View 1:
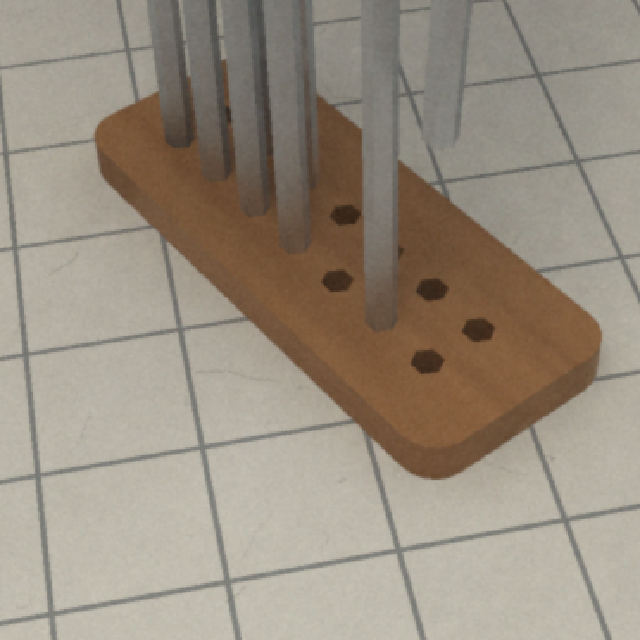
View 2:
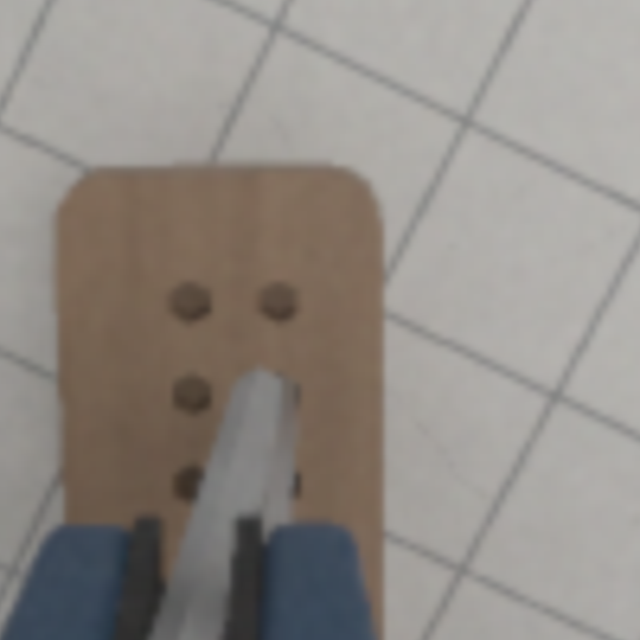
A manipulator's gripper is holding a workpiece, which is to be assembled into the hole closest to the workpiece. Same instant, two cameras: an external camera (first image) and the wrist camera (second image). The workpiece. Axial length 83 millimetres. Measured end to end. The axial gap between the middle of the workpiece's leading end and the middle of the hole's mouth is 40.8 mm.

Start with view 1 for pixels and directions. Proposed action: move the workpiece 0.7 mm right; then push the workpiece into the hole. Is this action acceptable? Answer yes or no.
No. That move goes the wrong way. Swing the workpiece's back end 2° left, pivoting on its leading end. Move the workpiece 0.7 mm left. Then push it straight in.
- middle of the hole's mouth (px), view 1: (427, 361)
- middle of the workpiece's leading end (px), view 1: (439, 139)
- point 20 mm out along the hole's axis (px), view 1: (430, 260)
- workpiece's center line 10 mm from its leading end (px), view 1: (445, 74)
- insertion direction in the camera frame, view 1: [0.01, 0.66, 0.75]
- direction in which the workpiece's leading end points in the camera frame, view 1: [-0.03, 0.65, 0.76]
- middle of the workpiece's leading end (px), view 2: (259, 392)
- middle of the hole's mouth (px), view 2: (278, 302)
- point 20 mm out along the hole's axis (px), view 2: (273, 344)
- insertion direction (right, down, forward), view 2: [0.00, -0.24, 0.97]
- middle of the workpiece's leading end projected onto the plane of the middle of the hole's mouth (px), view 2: (273, 297)
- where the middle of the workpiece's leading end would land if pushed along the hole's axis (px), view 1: (432, 361)

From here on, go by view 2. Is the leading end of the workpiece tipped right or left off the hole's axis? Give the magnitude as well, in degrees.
1° right
